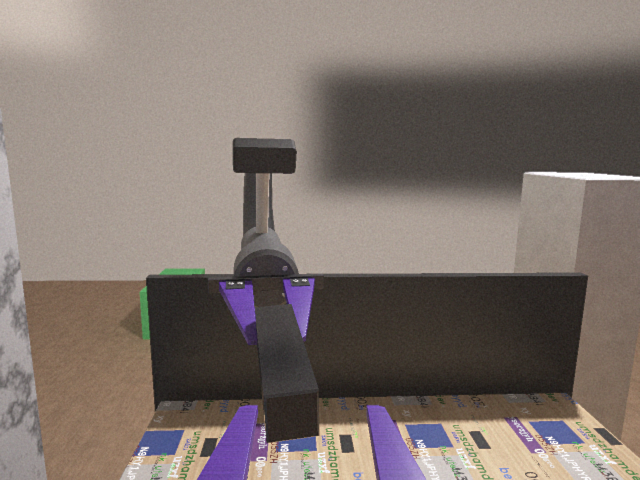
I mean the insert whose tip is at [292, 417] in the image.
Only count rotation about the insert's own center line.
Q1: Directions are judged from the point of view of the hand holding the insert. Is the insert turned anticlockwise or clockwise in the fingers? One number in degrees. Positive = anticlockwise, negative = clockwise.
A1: -2
